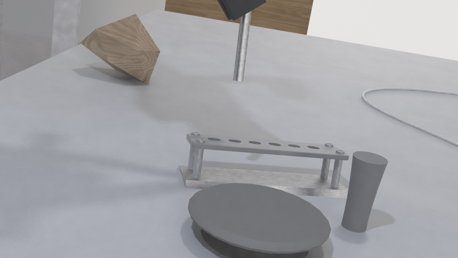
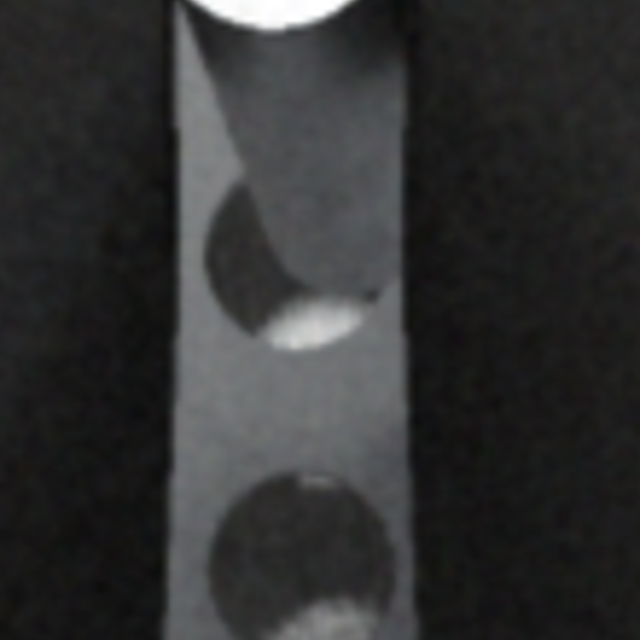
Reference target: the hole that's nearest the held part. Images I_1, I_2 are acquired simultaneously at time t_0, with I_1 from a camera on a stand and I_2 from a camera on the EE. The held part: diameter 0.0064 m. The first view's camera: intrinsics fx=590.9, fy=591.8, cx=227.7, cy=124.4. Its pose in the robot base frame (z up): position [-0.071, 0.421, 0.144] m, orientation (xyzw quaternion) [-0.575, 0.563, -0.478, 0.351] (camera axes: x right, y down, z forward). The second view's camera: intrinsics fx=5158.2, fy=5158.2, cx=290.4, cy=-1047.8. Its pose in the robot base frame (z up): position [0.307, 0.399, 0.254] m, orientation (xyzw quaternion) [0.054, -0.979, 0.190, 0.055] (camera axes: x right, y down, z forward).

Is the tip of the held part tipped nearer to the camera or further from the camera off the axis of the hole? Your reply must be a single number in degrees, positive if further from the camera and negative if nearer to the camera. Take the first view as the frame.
-2
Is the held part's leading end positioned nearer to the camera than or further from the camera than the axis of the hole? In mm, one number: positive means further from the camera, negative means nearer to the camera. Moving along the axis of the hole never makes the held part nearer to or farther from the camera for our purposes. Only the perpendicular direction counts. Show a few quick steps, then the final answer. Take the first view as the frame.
Tip at x=238, y=80, hole at x=234, y=141
Gap along the axis ≈ 38.4 mm
Pushed straight in, it lands at x=230, y=141
Its miss has a component of 0.8 px nearer to the camera
Scale that way ≈ 0.32 px/mm
Offset = 0.8 / 0.32 = 2.5 mm
So: -2.5
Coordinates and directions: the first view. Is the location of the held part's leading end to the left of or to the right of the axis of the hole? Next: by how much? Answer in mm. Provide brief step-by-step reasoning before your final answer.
Tip at x=238, y=80, hole at x=234, y=141
Gap along the axis ≈ 38.4 mm
Pushed straight in, it lands at x=230, y=141
Its miss has a component of 4.6 px to the left
Scale that way ≈ 1.59 px/mm
Offset = 4.6 / 1.59 = 2.9 mm
So: left, 2.9 mm
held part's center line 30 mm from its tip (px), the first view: x=243, y=31
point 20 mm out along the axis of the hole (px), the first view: x=238, y=109
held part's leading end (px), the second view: x=349, y=208
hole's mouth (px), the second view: x=296, y=251
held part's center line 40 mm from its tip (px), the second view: x=303, y=25
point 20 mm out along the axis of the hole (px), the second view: x=297, y=186
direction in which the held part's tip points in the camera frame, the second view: [0.04, 0.36, 0.93]
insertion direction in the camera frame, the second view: [0.00, 0.37, 0.93]
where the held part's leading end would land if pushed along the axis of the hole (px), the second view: x=339, y=331
